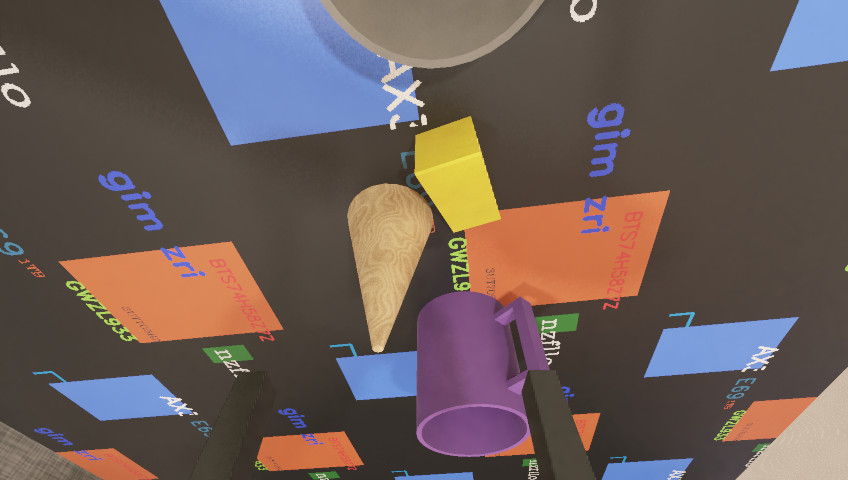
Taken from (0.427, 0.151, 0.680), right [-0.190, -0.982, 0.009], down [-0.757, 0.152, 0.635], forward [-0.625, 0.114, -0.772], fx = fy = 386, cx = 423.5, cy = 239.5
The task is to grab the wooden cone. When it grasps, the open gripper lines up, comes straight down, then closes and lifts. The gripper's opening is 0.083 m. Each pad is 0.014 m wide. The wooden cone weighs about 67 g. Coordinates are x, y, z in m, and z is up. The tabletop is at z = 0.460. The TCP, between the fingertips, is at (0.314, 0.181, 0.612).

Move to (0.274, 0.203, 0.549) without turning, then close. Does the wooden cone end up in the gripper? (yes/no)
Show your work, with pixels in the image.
Open fingertips: (301, 317) and (459, 317)
Their height above the table: 0.089 m
Way in: clear.
The fingers overlap it by 0.017 m from their tips.
Width at the pads: 0.014 m
Once gripped, the pads press on it about 15° from head-on.
Weight: about 67 g
Center of mass: (387, 247), 0.001 m horizontally from the middle of where it's gripped
The pads can hold that.
Answer: yes

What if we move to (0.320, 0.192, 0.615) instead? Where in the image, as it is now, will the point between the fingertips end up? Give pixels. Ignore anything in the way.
(358, 384)
